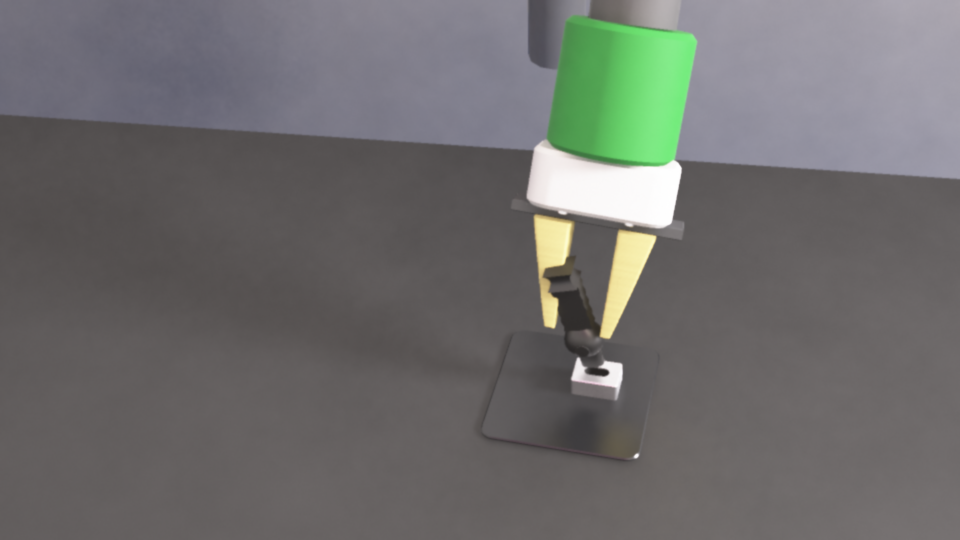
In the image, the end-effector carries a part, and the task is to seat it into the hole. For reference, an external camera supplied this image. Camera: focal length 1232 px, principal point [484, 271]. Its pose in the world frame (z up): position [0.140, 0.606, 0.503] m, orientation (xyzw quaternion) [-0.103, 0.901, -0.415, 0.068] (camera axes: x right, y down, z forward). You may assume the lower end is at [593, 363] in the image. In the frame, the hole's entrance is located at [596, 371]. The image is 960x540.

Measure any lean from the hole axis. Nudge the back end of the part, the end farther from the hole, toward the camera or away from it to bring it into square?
Toward the camera

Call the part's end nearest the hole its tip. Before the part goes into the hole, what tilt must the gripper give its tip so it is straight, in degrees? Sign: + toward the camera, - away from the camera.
-3°

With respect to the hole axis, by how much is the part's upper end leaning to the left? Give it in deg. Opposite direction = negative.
+16

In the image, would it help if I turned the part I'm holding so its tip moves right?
No

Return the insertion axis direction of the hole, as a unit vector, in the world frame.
[0.00, 0.00, -1.00]

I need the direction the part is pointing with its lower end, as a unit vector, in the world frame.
[-0.28, 0.00, -0.96]

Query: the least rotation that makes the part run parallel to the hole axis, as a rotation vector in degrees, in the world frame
[0, -16, 0]

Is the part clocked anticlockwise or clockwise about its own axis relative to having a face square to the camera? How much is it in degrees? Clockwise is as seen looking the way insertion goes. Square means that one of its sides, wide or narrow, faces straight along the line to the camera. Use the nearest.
clockwise, 22°
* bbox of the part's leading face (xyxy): [582, 359, 604, 367]
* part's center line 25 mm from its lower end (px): [581, 329]
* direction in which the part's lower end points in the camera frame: [0.31, 0.77, 0.56]
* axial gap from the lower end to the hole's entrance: 5 mm
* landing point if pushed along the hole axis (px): [593, 370]
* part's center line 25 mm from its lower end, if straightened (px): [594, 330]
